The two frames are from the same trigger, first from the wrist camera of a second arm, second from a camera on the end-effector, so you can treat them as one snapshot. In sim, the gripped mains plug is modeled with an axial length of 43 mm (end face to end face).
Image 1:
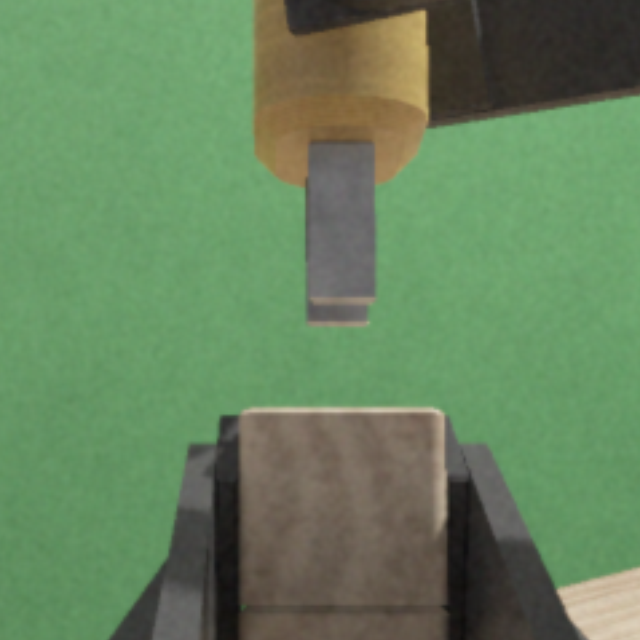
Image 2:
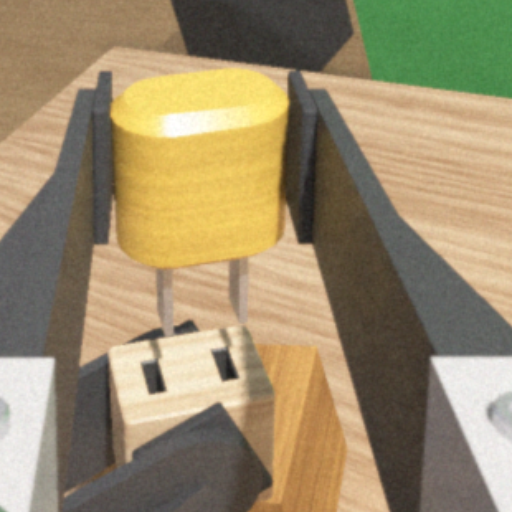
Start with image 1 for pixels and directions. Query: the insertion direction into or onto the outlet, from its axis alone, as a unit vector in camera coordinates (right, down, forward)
[0.00, 0.98, -0.20]

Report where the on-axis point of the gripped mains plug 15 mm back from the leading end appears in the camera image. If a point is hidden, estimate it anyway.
(338, 167)

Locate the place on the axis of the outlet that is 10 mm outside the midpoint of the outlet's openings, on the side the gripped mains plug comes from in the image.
(334, 322)

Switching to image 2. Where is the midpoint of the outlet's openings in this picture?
(189, 370)

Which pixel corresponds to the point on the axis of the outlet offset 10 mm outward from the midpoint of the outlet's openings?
(188, 323)

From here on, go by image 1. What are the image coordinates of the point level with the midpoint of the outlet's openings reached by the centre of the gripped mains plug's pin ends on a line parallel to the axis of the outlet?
(340, 427)

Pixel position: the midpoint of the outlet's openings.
(335, 425)

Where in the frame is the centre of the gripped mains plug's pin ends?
(339, 315)

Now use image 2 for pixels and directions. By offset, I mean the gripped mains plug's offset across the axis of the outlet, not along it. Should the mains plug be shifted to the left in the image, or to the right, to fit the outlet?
It should be shifted to the left.

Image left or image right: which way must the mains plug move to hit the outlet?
Image left

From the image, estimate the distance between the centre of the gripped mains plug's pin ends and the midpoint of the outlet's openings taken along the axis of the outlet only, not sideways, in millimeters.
11.1

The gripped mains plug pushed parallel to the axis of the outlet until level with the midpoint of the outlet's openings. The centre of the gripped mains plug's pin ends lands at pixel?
(202, 370)

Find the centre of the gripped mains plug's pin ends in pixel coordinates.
(202, 318)

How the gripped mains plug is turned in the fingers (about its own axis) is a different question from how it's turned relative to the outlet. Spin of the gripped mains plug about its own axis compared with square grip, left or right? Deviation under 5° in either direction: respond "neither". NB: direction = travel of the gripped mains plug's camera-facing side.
right
